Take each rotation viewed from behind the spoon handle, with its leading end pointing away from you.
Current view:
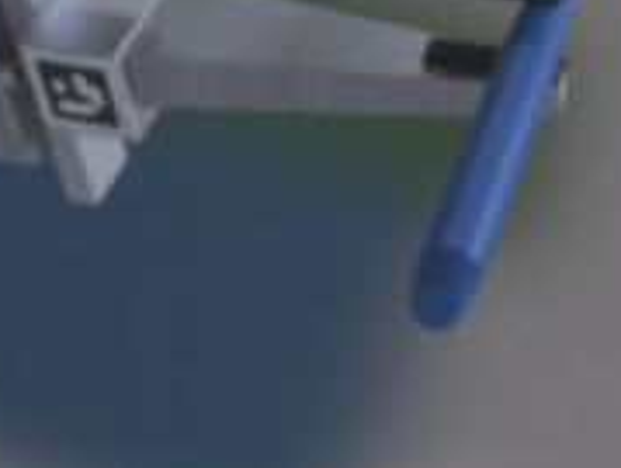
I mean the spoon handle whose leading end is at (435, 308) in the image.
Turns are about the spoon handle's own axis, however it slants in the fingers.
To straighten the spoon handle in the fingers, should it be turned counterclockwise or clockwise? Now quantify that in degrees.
clockwise, 17°
